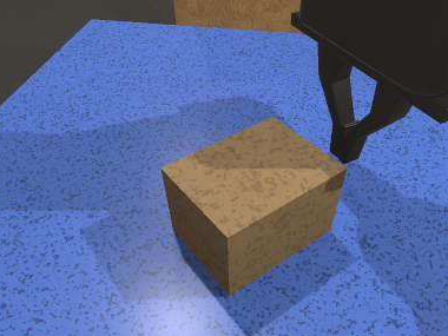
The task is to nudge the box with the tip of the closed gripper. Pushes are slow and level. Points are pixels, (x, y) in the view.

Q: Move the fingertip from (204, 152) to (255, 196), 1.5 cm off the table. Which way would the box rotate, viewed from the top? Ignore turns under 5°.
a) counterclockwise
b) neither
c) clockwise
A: c
